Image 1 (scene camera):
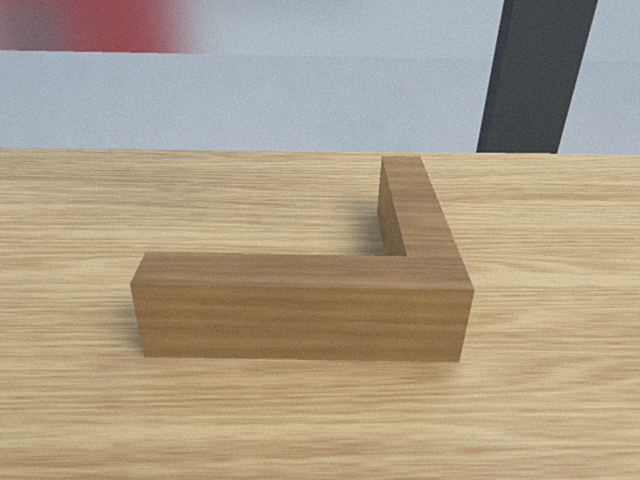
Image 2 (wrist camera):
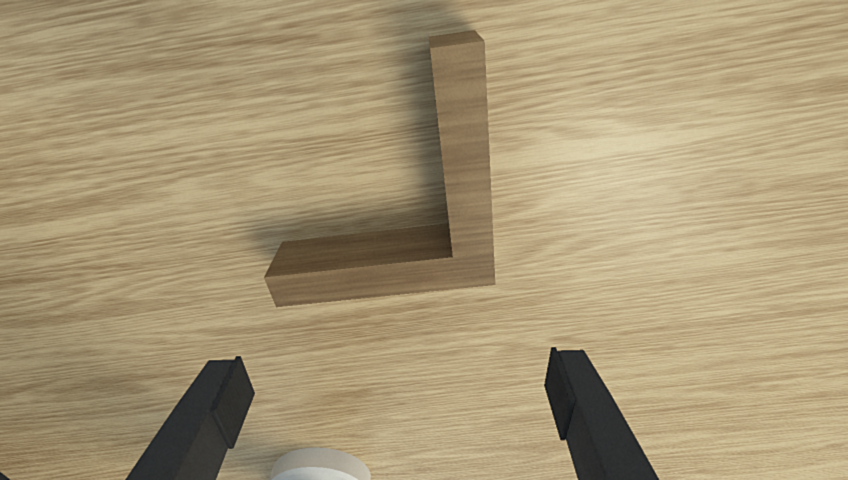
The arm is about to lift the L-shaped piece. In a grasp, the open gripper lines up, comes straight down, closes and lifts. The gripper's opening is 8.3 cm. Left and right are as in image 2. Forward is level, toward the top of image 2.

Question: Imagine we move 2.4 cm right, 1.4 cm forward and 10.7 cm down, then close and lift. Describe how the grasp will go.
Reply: It's held firmly, and lifts cleanly.
